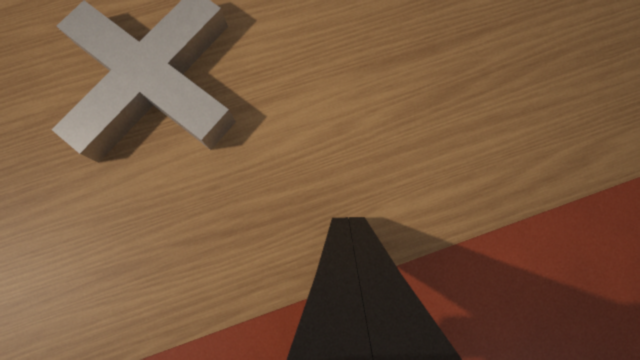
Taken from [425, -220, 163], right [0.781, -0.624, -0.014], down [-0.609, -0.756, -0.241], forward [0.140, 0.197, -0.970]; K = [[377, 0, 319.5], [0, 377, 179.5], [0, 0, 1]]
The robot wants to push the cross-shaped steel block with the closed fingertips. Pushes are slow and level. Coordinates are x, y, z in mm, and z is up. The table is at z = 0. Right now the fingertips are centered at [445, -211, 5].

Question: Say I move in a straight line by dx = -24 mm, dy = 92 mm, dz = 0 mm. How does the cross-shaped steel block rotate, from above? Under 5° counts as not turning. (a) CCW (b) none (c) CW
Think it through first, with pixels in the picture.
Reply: The push goes from [348, 224] to [178, 100].
In the picture, it goes mostly left.
The center of mass is at [146, 74].
The push's line passes through the center of mass.
Pushing left, through the center of mass, slides it with almost no turn.
Answer: b

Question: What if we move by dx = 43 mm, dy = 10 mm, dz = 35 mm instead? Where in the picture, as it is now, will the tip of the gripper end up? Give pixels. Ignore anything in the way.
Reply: [429, 113]
